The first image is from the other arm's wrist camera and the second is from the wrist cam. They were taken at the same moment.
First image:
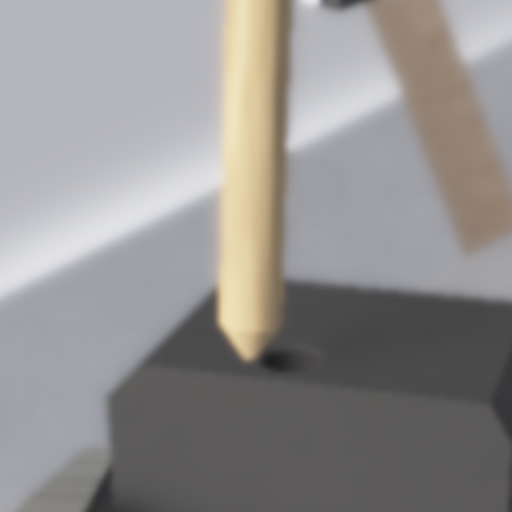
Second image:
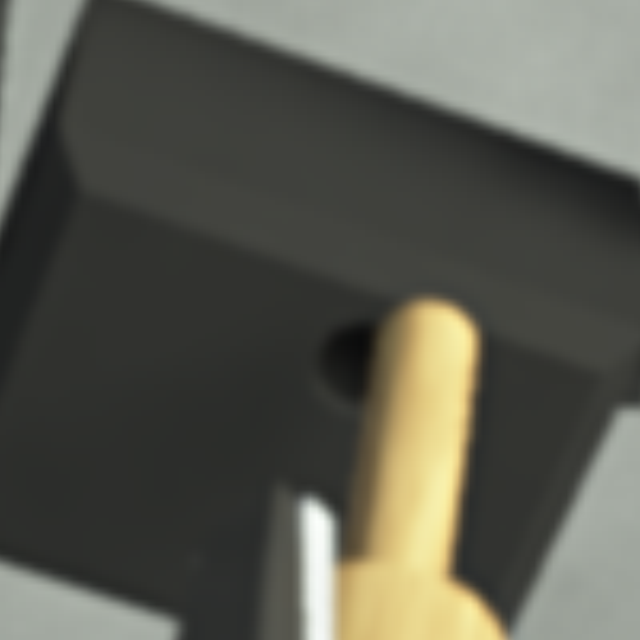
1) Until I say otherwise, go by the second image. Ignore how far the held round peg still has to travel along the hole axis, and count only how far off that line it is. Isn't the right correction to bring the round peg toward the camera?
No

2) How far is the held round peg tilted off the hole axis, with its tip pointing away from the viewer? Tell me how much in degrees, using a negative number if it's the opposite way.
-1

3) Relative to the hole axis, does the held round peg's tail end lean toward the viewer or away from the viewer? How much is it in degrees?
away, 1°

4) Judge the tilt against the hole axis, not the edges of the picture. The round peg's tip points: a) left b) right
b

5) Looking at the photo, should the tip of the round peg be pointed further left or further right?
It should be pointed further left.
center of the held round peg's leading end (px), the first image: (250, 355)
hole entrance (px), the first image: (291, 358)
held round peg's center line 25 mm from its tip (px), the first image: (258, 61)
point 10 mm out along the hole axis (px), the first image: (289, 253)
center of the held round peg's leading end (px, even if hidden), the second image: (430, 316)
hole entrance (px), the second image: (364, 368)
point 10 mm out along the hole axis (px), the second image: (358, 458)
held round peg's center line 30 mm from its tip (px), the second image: (386, 618)
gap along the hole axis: 3 mm
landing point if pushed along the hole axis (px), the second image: (431, 294)
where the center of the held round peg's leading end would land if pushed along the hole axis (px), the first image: (251, 382)
